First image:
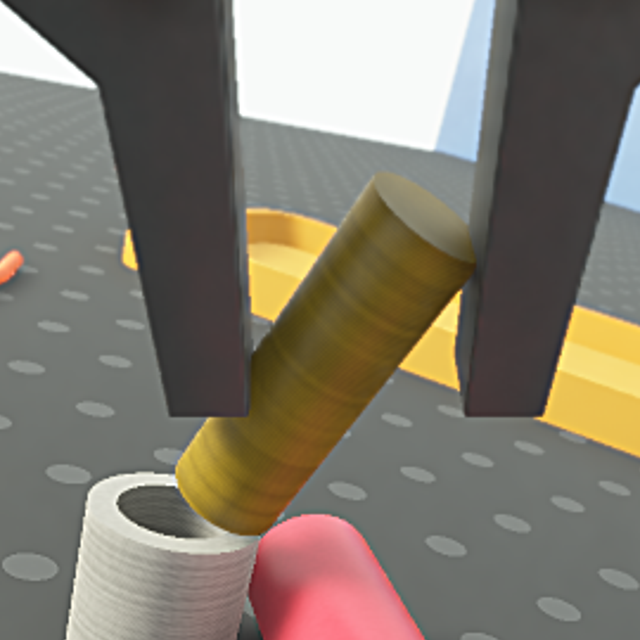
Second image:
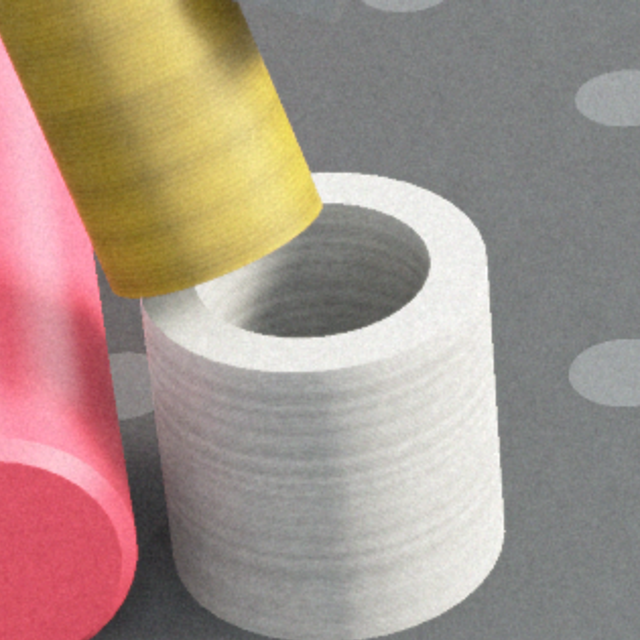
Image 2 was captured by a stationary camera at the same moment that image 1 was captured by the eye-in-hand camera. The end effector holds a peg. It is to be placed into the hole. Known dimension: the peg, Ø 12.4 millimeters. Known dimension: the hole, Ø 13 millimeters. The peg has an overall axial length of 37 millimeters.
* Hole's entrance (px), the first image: (176, 510)
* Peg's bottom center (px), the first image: (225, 492)
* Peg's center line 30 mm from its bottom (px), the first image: (382, 281)
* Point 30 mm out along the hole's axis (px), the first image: (230, 235)
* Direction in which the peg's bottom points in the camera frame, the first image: [-0.54, 0.64, 0.55]
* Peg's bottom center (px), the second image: (216, 244)
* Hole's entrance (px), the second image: (312, 269)
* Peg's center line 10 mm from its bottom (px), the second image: (144, 78)
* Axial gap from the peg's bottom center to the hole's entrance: 2.7 mm
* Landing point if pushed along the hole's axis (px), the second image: (221, 284)
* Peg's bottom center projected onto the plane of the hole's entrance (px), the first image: (221, 514)

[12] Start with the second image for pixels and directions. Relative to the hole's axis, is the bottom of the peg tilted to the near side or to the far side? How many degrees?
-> Near side, 18 deg

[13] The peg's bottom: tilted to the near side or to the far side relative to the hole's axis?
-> Near side

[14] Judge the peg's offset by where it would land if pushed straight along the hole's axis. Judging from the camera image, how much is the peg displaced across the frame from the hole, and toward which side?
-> 5.0 mm toward the left

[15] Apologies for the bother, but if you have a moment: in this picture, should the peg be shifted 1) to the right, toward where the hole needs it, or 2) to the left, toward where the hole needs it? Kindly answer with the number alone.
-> 1

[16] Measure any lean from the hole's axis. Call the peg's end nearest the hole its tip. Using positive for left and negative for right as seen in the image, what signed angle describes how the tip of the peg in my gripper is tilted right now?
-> -17°

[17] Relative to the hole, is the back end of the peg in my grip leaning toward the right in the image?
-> No

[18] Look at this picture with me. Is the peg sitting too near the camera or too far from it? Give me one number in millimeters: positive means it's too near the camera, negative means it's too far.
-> +0.6 mm
